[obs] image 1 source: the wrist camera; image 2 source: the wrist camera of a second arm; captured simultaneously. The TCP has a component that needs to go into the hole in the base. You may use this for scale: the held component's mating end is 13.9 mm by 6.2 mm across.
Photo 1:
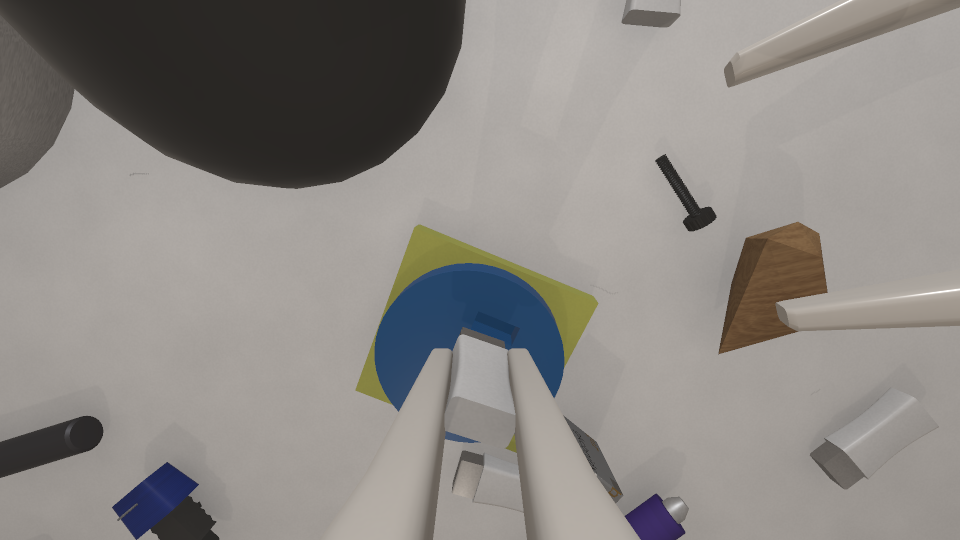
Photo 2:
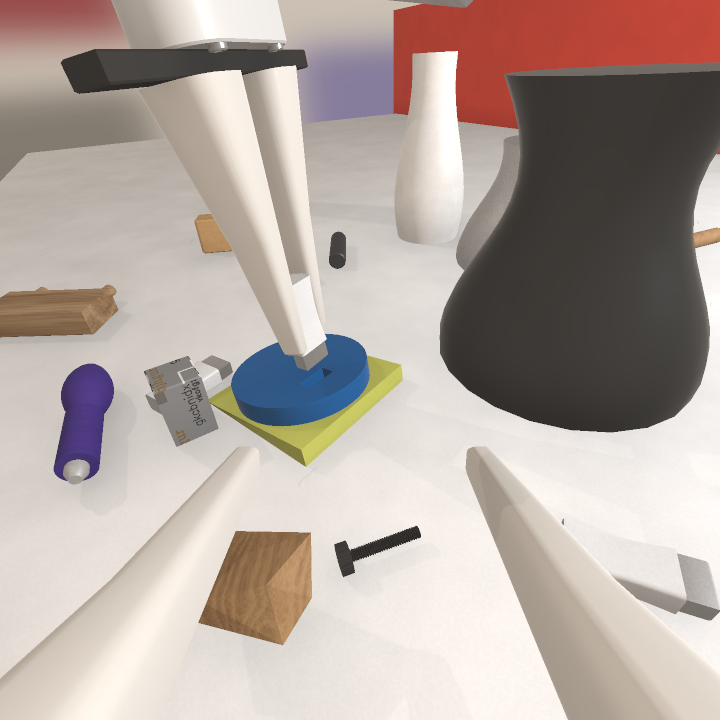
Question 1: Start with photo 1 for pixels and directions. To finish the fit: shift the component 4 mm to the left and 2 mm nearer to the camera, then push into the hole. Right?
No. That move goes the wrong way. Swing the component's back end 3° to the left, pivoting on its tip. Shift the component 4 mm to the right and 2 mm nearer to the camera. Then slide it straight in.

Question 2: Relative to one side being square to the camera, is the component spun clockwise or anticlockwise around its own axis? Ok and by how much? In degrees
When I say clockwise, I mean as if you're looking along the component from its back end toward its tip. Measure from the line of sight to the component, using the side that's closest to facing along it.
clockwise, 21°

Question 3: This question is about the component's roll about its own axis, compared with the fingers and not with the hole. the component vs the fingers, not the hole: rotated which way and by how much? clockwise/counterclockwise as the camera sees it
clockwise, 21°

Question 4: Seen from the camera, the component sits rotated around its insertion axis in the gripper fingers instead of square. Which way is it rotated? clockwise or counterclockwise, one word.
clockwise
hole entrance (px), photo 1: [495, 328]
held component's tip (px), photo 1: [479, 342]
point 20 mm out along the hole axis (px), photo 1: [493, 358]
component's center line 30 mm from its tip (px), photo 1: [479, 399]
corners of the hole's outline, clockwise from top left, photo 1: [478, 311], [520, 328], [511, 346], [470, 329]
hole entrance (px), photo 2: [316, 377]
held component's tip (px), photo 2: [313, 361]
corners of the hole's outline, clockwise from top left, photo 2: [298, 384], [322, 367], [332, 371], [309, 388]
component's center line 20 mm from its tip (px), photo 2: [301, 322]
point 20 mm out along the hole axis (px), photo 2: [306, 337]
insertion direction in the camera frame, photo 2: [0.15, 0.85, 0.51]
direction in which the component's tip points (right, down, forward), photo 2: [0.18, 0.82, 0.55]
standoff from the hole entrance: 6 mm
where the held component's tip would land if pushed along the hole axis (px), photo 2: [315, 371]
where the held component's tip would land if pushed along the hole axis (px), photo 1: [480, 334]

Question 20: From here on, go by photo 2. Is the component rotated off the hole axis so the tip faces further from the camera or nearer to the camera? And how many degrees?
further, 2°

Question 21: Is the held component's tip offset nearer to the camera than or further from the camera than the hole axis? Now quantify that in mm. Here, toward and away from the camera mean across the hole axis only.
further, 5 mm
